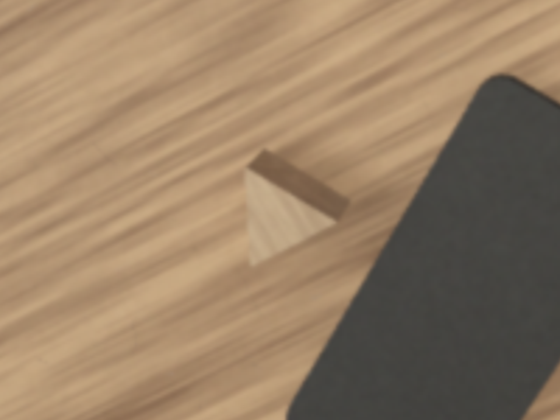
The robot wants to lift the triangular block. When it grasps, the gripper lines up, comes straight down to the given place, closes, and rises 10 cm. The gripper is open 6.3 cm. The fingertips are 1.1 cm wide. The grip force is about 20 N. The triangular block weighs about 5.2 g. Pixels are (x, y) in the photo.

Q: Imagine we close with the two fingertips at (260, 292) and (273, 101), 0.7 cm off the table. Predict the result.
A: It's held firmly, and lifts cleanly.
